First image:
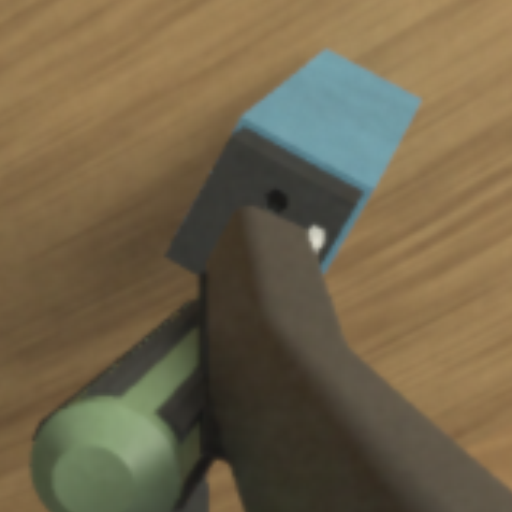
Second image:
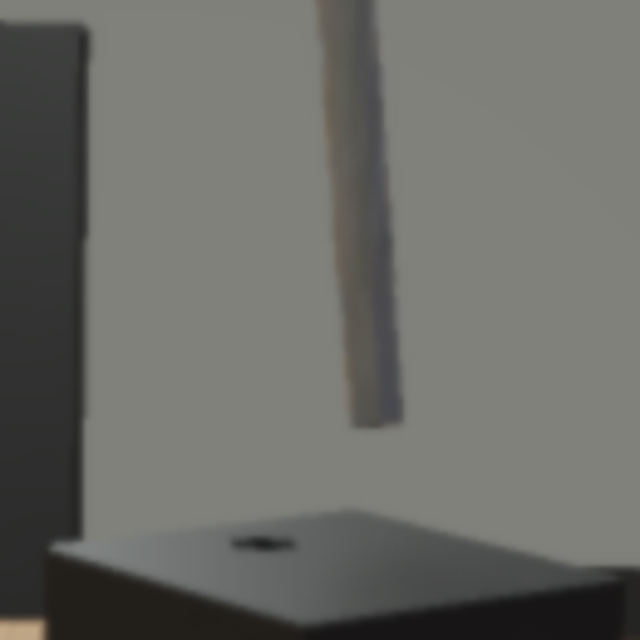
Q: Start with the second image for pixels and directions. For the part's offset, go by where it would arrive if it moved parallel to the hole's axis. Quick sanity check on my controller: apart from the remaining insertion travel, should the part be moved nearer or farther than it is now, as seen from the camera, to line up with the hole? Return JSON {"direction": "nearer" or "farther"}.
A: {"direction": "nearer"}
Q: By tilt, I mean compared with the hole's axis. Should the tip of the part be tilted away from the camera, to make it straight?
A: Yes
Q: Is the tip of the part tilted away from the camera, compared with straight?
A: No
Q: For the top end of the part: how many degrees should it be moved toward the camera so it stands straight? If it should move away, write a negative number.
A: +6°
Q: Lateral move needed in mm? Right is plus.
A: -8 mm
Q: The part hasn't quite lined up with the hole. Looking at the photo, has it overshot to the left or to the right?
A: It has overshot to the right.
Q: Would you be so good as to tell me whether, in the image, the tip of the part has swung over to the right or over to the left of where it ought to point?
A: It has swung 6° over to the right.
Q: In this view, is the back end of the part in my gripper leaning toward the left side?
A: Yes
